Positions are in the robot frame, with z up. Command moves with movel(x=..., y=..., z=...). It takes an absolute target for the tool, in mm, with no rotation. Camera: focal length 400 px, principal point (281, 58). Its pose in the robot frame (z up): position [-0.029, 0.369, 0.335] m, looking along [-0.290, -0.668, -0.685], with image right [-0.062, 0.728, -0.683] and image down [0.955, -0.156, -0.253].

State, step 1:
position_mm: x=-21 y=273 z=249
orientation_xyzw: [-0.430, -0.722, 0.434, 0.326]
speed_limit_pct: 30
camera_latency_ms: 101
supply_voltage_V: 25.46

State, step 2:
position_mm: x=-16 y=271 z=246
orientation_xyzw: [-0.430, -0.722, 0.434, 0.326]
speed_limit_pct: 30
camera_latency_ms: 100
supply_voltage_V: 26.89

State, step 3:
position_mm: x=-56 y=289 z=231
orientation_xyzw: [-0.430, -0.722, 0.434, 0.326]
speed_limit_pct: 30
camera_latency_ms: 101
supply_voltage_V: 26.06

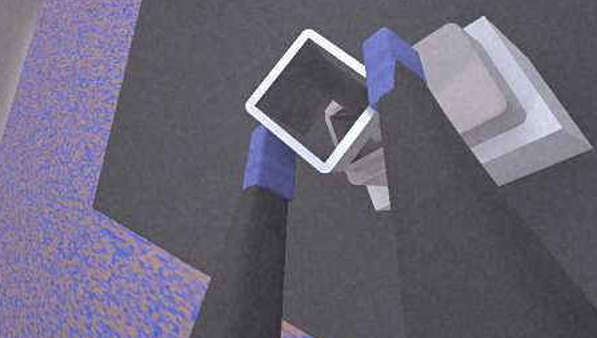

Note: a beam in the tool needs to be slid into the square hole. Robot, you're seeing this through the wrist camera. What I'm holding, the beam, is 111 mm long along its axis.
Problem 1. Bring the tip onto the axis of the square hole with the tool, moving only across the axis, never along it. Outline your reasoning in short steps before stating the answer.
Now at x=-56 y=289 z=231
Move by x=-3 y=6 z=0
x: -56 - 3 = -59
y: 289 + 6 = 295
z: 231 + 0 = 231
Final answer: movel(x=-59, y=295, z=231)
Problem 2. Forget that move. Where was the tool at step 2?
x=-16 y=271 z=246
